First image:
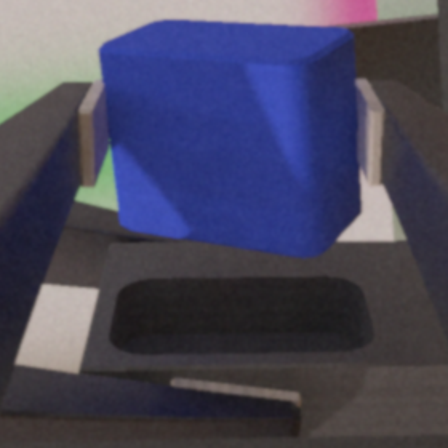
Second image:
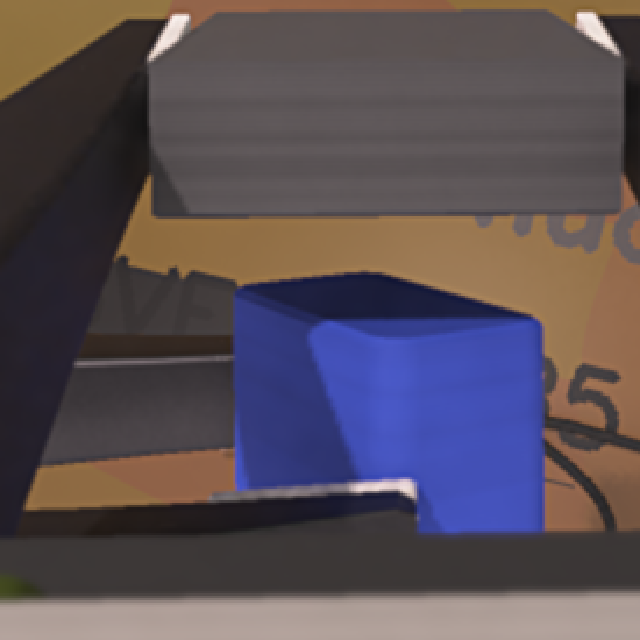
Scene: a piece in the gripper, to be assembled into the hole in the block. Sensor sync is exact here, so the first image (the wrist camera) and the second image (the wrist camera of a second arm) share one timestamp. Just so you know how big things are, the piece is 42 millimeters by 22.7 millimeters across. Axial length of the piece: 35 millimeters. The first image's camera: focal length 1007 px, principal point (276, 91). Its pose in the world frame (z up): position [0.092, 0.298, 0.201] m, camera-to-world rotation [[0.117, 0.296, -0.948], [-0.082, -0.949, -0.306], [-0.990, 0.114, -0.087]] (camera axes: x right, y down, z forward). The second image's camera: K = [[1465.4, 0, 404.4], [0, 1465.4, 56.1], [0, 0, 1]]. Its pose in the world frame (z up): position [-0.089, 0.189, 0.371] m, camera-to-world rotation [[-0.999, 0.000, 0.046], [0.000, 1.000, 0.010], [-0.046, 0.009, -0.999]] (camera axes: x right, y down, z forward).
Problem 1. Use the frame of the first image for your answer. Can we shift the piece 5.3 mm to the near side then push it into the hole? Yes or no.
No. Tilt the piece's back end 5° right, pivoting on its leading end. Twist it 30° counterclockwise, as seen from its back end. Then make that move, and slide it straight in.

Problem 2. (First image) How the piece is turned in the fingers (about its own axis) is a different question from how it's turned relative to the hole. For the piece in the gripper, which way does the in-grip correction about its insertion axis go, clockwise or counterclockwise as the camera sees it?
counterclockwise

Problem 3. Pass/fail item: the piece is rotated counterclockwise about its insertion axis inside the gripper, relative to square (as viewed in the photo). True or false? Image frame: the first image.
False

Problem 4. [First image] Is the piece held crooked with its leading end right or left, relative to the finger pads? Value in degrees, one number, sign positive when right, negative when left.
+5
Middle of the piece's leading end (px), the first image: (240, 219)
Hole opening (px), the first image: (241, 312)
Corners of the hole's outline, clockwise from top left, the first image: (120, 278), (359, 275), (379, 351), (104, 355)
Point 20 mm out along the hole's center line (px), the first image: (242, 212)
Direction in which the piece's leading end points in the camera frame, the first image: [0.07, 0.95, 0.30]
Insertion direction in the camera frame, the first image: [-0.01, 0.96, 0.30]
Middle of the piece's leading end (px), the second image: (378, 301)
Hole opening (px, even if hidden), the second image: (333, 169)
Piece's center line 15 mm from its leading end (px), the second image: (379, 424)
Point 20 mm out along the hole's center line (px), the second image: (334, 332)
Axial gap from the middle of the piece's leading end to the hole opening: 16.2 mm
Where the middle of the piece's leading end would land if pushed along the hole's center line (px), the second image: (377, 169)
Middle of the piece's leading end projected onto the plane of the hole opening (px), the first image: (240, 298)
